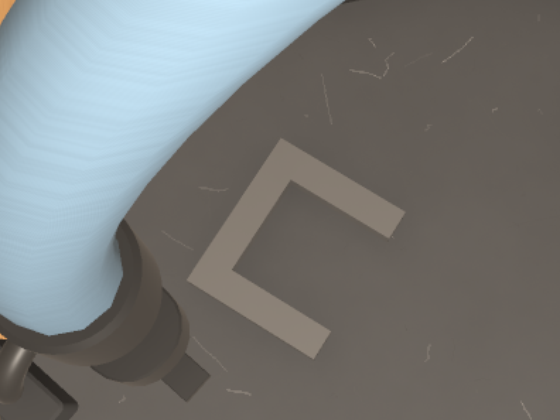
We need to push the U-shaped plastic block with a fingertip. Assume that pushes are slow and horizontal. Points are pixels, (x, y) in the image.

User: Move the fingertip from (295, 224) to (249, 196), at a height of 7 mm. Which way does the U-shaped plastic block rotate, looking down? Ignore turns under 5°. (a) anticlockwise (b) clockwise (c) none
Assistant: a
